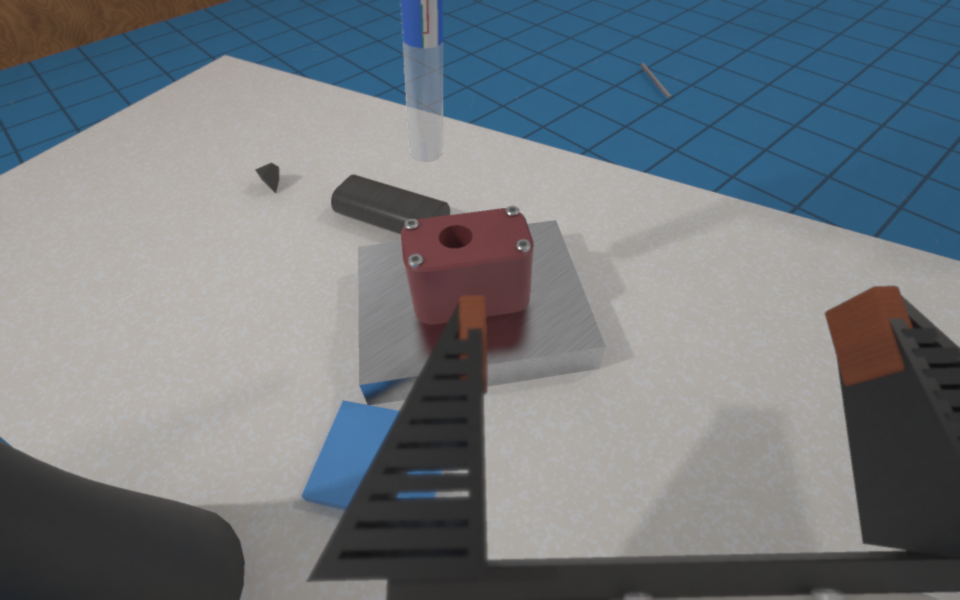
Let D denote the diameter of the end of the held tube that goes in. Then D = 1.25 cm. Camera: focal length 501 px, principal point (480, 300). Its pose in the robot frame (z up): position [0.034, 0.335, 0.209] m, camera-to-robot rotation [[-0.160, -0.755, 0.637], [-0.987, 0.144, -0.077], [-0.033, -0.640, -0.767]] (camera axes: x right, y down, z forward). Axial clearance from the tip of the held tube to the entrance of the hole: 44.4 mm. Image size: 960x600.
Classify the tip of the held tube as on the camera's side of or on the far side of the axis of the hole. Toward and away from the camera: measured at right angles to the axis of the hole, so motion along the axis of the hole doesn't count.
Camera's side
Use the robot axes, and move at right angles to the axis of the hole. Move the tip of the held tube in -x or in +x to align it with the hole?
+x
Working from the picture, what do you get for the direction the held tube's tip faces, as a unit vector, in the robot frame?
[-0.01, 0.09, -1.00]
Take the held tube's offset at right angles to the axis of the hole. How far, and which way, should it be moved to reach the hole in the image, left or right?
8.0 mm right
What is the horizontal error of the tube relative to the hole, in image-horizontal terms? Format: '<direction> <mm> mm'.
left 8.0 mm
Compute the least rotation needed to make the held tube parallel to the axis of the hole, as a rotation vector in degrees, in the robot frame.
[-5, 0, 0]
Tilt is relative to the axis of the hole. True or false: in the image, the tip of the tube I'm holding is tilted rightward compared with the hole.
False
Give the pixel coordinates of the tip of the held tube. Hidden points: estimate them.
(426, 153)
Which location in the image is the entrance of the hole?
(455, 236)
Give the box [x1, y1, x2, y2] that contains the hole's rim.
[438, 225, 472, 248]
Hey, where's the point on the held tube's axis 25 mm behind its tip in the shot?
(424, 87)
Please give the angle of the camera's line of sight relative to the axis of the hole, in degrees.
47
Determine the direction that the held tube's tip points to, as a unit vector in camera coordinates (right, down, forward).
[-0.06, 0.66, 0.75]
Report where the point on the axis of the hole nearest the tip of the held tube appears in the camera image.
(447, 149)
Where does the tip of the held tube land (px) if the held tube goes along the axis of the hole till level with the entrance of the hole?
(437, 240)
